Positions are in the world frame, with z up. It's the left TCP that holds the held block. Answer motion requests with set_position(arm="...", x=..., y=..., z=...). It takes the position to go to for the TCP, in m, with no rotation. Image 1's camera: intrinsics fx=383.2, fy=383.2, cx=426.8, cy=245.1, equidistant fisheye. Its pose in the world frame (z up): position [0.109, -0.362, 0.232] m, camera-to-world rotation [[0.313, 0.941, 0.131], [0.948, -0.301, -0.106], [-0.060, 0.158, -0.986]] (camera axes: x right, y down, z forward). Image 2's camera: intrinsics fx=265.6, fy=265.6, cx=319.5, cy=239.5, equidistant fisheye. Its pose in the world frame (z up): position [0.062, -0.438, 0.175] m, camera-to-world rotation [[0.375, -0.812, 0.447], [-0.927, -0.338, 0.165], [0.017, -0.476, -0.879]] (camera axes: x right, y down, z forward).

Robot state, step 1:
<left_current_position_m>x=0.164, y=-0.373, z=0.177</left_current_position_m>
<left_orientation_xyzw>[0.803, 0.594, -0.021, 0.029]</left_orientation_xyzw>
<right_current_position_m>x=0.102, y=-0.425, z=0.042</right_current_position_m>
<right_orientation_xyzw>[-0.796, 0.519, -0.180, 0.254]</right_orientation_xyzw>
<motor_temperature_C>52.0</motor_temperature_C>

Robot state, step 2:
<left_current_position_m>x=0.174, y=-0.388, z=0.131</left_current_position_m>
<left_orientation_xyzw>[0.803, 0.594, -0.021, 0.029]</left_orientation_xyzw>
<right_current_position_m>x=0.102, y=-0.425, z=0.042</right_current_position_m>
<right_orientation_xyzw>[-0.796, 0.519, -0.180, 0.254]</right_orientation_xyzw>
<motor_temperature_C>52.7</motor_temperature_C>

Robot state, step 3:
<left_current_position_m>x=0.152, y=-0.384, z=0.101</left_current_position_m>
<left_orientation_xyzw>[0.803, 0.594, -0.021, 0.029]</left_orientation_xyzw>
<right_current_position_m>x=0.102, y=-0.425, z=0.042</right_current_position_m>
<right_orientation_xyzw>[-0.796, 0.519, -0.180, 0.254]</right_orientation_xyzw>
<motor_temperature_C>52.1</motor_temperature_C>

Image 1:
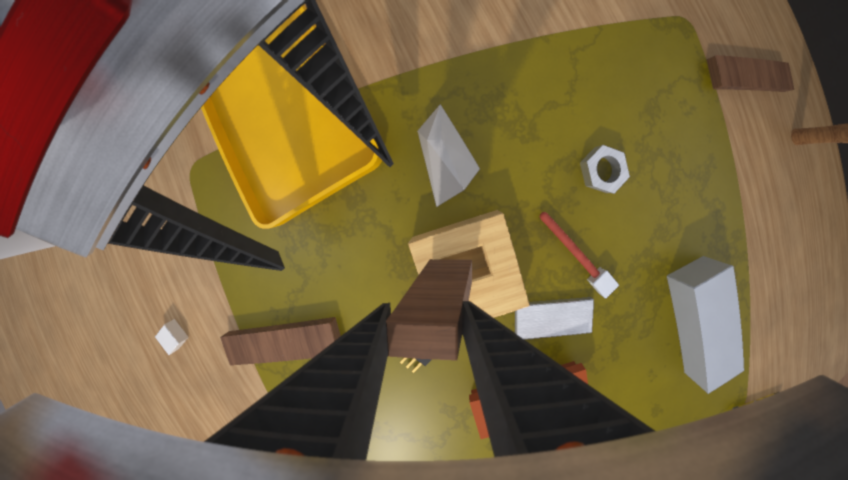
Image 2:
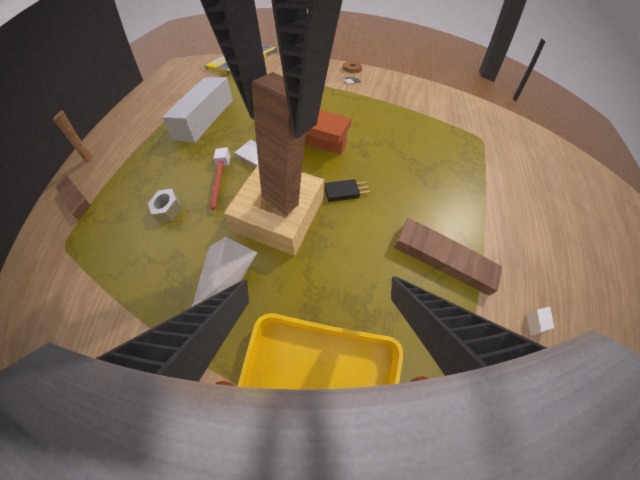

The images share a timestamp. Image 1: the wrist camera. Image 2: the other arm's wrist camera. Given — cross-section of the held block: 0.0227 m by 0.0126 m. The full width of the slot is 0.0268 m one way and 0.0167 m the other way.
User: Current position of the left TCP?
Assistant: x=0.152, y=-0.384, z=0.101
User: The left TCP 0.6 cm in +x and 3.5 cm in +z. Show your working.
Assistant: Now at x=0.152, y=-0.384, z=0.101
Move by x=0.006, y=0.000, z=0.035
x: 0.152 + 0.006 = 0.158
y: -0.384 + 0.000 = -0.384
z: 0.101 + 0.035 = 0.136
=> set_position(arm="left", x=0.158, y=-0.384, z=0.136)
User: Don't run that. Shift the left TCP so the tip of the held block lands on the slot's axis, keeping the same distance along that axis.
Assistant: set_position(arm="left", x=0.154, y=-0.377, z=0.101)
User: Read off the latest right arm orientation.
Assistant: [-0.796, 0.519, -0.180, 0.254]
